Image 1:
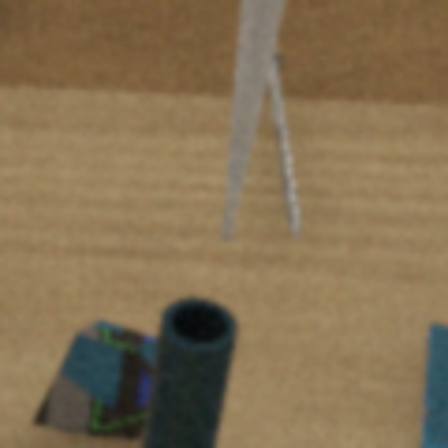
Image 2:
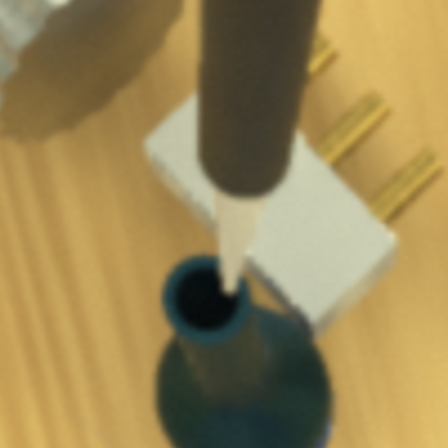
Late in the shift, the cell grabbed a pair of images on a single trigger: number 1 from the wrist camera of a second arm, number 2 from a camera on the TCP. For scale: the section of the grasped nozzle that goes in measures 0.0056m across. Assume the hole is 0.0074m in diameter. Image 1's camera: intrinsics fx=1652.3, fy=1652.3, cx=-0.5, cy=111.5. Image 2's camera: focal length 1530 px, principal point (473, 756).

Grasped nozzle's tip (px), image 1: (225, 240)
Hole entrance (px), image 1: (199, 323)
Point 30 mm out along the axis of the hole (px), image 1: (229, 138)
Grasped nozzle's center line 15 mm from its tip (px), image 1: (241, 138)
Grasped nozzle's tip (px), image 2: (229, 287)
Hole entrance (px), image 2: (206, 299)
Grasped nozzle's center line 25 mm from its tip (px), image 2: (237, 214)
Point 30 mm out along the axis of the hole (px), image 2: (175, 221)
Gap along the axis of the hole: 11.7 mm
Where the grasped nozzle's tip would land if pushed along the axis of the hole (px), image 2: (237, 313)
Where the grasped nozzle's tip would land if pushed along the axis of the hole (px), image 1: (214, 308)
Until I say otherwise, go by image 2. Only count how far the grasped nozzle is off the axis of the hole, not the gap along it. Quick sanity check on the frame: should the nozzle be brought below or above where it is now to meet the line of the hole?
Above
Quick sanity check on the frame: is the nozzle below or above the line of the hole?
Below
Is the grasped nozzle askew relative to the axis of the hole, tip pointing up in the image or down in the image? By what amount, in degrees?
0.8° down
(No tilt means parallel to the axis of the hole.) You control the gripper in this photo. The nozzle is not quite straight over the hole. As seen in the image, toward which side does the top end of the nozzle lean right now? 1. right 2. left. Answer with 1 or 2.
1
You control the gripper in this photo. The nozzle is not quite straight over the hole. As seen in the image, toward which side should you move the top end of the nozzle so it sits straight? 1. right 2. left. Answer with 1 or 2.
2
